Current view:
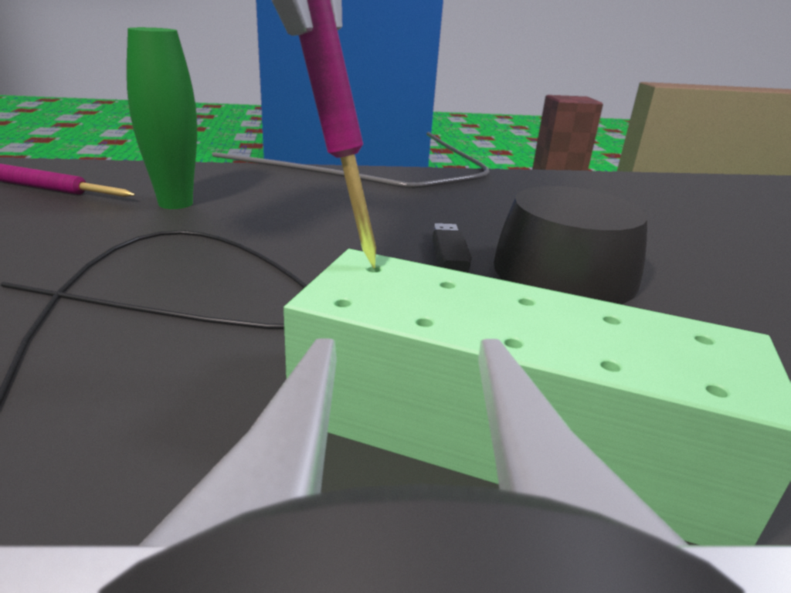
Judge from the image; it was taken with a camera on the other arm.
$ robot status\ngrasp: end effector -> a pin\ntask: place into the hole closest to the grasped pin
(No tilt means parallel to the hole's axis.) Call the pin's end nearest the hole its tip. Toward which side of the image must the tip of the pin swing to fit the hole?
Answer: Left
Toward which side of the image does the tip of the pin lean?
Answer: Right
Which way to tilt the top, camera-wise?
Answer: Toward the camera.
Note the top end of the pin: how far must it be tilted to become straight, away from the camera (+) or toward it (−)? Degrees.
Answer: -9°
